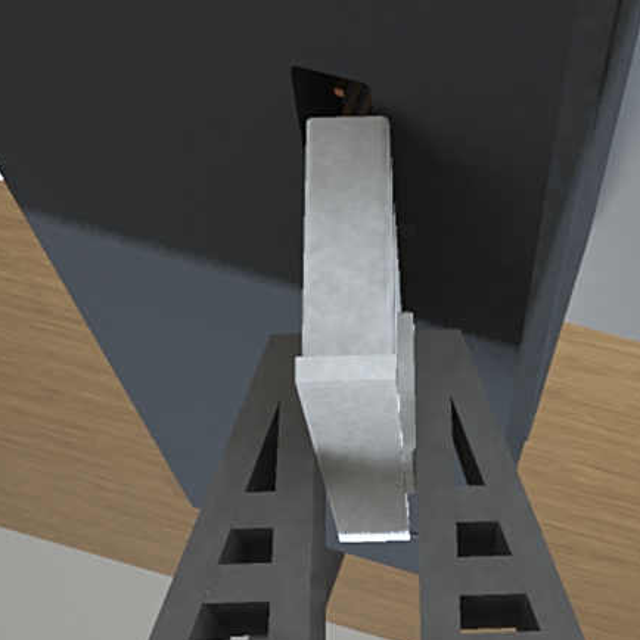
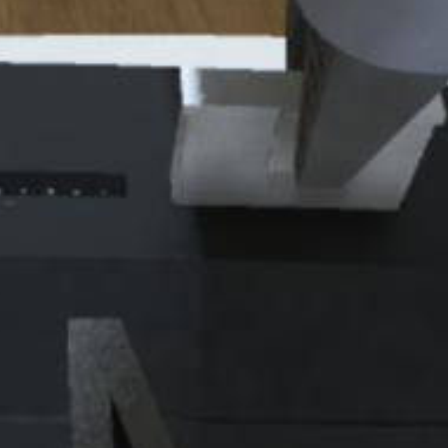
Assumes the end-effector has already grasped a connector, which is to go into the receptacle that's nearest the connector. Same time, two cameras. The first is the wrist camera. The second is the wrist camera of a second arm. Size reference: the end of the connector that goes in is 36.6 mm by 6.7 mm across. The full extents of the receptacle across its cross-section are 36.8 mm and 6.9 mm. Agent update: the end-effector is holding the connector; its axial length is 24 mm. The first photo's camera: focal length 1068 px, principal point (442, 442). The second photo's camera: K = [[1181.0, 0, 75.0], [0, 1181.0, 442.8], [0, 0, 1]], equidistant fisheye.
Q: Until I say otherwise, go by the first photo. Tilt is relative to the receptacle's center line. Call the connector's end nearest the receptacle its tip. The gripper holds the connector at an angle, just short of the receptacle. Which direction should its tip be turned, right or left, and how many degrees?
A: Right, 18 degrees
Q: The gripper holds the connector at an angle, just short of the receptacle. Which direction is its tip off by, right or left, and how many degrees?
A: Left, 18 degrees
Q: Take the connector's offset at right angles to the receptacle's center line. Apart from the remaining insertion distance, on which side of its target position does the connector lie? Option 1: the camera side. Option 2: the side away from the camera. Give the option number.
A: 2
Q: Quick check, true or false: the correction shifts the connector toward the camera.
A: True
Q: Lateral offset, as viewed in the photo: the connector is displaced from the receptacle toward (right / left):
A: Right
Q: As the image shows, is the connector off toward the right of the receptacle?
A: Yes
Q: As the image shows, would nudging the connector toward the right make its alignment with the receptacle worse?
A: Yes
